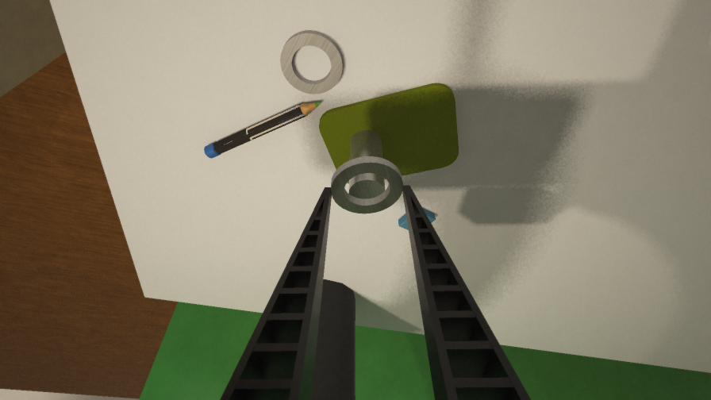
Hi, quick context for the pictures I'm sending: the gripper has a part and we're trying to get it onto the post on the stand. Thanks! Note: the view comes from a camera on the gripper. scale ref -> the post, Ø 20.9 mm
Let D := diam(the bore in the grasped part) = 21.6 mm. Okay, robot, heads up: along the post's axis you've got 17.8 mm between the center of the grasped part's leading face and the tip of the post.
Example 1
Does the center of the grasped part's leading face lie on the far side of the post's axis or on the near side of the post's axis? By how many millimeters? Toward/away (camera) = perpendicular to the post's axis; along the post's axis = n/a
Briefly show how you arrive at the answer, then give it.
Leading end at x=366, y=183, post at x=367, y=193
Gap along the axis ≈ 17.8 mm
Pushed straight on, it lands at x=365, y=159
Its miss has a component of 33.7 px to the near side
Scale that way ≈ 1.36 px/mm
Offset = 33.7 / 1.36 = 24.8 mm
=> 24.8 mm to the near side
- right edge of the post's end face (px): x=385, y=192
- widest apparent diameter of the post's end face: 36 px
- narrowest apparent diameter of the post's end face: 25 px
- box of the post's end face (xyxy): [348, 180, 385, 205]
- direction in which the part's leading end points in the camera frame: [-0.05, -0.73, 0.68]
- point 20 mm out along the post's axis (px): x=367, y=220
